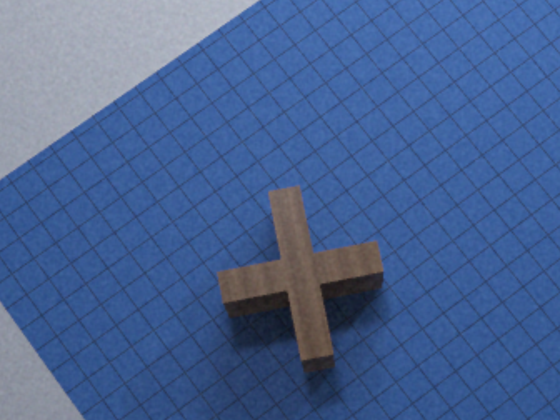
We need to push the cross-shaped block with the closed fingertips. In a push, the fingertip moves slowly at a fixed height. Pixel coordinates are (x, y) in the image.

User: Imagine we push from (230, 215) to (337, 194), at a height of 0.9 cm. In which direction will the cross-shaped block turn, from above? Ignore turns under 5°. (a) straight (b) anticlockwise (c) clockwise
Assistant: c

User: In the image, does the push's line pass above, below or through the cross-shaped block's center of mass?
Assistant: Above it

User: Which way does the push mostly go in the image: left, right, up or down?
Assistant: right
